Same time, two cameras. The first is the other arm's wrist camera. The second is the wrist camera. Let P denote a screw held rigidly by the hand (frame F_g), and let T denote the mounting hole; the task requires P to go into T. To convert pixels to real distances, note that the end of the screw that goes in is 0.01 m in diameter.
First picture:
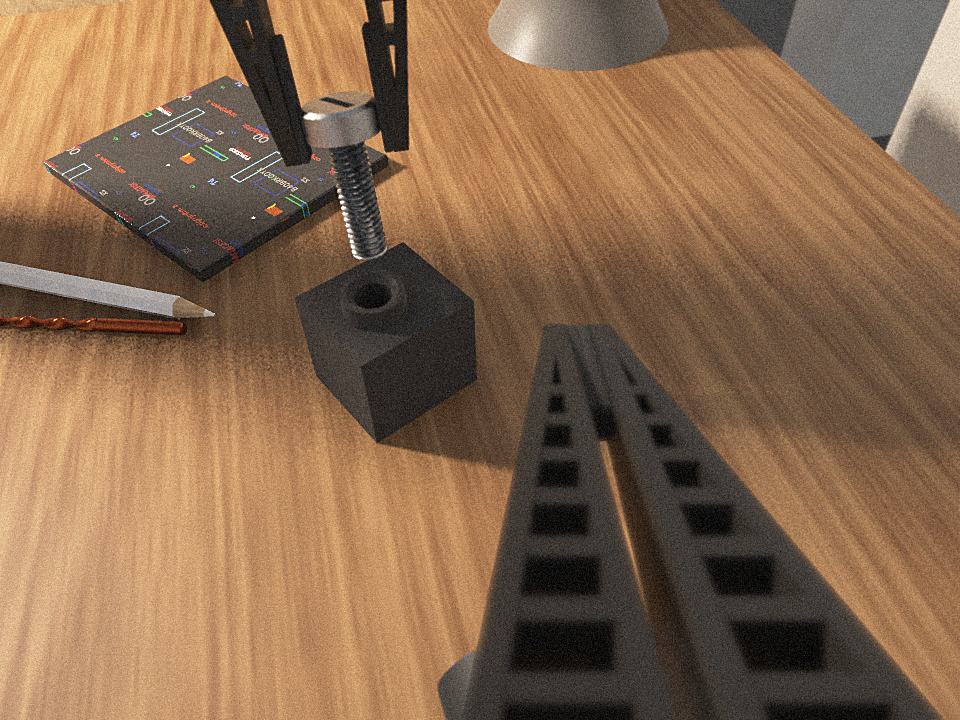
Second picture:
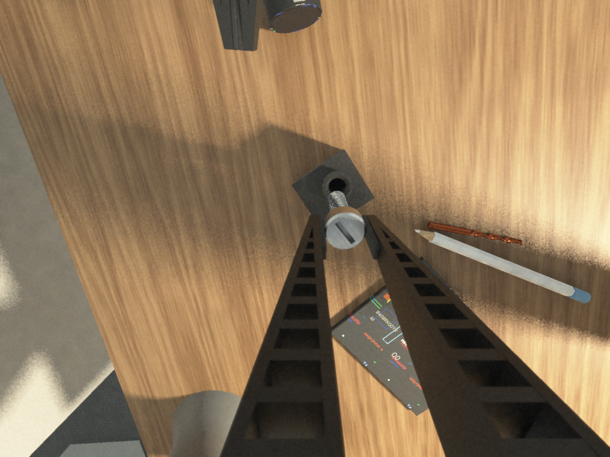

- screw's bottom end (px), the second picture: x=336, y=198
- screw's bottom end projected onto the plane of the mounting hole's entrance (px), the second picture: x=336, y=196

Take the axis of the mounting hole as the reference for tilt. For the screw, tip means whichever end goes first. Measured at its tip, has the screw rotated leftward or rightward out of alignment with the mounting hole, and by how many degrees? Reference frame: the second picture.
Leftward, 4°

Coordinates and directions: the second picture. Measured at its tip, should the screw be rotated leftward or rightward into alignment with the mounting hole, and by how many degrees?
Rightward, 4°
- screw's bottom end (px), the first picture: x=370, y=252
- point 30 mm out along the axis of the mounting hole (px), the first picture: x=356, y=201
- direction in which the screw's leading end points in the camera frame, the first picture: [0.11, 0.81, 0.58]
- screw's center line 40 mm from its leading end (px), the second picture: x=345, y=231
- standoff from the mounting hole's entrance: 9 mm

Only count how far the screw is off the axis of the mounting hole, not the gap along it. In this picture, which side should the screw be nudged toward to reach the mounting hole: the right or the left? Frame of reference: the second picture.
It should be nudged toward the right.

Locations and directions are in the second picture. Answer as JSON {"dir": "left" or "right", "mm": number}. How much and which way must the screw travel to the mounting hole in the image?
{"dir": "right", "mm": 1}

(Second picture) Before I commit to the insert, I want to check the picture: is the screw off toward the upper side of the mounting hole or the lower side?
It's off toward the lower side in the picture.

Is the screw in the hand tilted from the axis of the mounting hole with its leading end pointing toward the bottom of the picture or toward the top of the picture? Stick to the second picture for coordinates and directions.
up

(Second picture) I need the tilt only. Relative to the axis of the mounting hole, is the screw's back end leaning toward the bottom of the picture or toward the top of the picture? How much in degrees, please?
down, 13°
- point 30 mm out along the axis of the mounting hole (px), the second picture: x=339, y=194
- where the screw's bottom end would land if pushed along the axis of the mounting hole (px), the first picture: x=374, y=277
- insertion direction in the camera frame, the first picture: [0.02, 0.67, 0.74]
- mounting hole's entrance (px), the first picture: x=372, y=290
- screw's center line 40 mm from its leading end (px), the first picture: x=337, y=106
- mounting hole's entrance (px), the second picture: x=337, y=187

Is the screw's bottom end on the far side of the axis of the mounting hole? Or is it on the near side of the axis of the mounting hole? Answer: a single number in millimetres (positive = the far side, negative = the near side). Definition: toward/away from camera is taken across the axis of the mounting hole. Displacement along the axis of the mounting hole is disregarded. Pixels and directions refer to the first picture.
5

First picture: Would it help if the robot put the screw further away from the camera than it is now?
No

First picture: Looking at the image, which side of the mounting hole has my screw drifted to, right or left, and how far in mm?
Right, 1 mm

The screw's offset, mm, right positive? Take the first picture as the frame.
1 mm
